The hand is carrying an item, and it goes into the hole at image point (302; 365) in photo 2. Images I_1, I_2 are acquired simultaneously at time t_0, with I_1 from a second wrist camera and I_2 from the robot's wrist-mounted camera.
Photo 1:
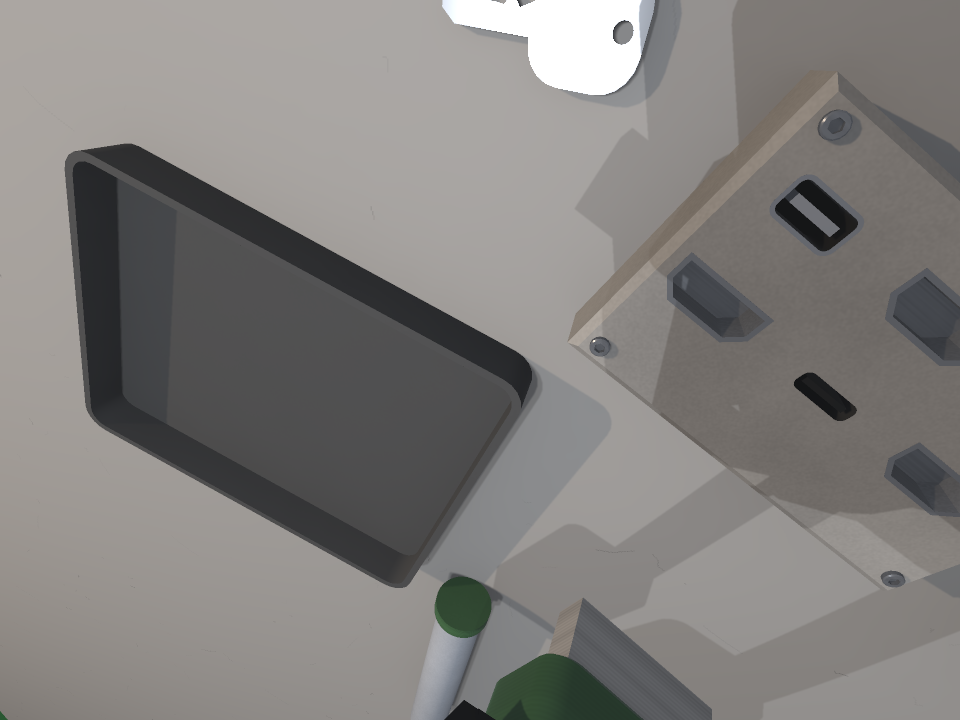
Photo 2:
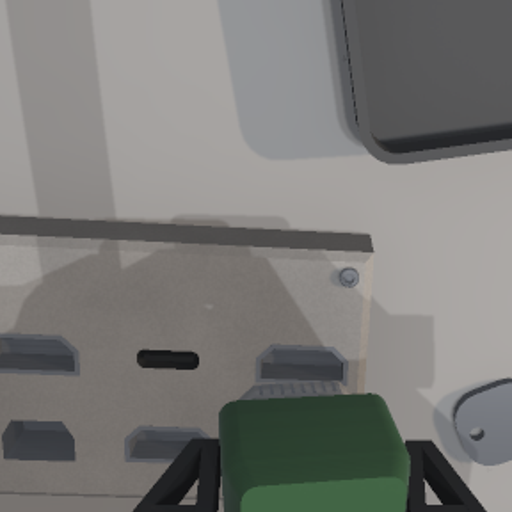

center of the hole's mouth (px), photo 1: [712, 304]
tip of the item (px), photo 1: [625, 661]
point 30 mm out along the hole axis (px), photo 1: [733, 381]
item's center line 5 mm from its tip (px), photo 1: [620, 701]
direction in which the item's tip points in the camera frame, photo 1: [0.37, -0.38, 0.85]
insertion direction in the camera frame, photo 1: [0.28, -0.49, 0.82]
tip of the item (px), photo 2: [295, 401]
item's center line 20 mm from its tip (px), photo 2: [312, 468]
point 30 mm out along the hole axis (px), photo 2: [299, 421]
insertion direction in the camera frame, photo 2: [-0.05, -0.38, 0.92]
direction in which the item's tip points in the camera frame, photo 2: [-0.19, -0.42, 0.89]
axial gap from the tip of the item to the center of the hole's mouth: 67.2 mm
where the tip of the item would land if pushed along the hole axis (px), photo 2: [302, 276]
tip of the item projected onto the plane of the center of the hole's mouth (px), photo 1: [636, 372]
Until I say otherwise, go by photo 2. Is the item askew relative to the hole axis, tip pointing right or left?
left
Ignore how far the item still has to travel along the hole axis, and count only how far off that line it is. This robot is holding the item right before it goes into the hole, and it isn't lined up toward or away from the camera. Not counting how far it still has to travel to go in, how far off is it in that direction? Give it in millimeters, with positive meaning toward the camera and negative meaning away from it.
+22.3 mm
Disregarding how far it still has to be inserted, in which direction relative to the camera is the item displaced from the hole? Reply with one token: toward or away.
toward
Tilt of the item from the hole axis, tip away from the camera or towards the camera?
towards
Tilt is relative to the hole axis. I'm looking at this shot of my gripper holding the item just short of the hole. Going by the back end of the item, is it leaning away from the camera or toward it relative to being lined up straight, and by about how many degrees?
Away from the camera, 2.1°
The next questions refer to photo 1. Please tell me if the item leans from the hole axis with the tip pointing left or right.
right
